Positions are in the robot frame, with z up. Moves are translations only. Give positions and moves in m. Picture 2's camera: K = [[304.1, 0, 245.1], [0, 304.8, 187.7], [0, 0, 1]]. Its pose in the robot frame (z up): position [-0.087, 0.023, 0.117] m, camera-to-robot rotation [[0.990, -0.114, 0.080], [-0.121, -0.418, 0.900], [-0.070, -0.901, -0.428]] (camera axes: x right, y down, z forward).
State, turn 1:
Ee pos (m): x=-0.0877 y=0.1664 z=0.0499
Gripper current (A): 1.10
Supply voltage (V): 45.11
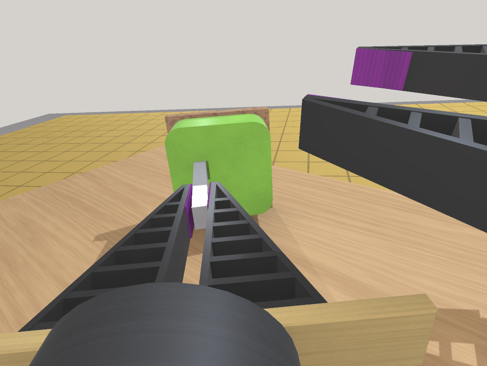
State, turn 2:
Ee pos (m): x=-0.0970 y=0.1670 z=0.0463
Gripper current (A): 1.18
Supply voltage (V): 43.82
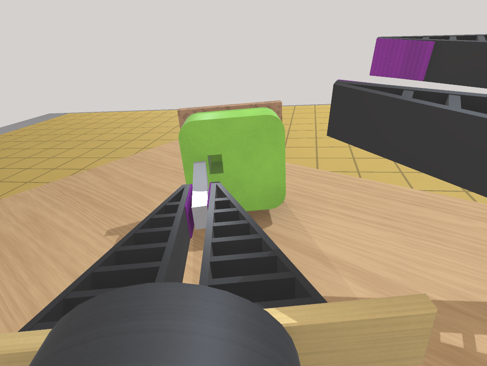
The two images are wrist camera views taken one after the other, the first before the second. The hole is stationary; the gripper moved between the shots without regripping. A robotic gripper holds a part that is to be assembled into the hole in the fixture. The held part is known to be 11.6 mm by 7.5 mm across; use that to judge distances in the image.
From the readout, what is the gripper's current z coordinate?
0.0463
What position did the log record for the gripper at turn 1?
x=-0.0877 y=0.1664 z=0.0499
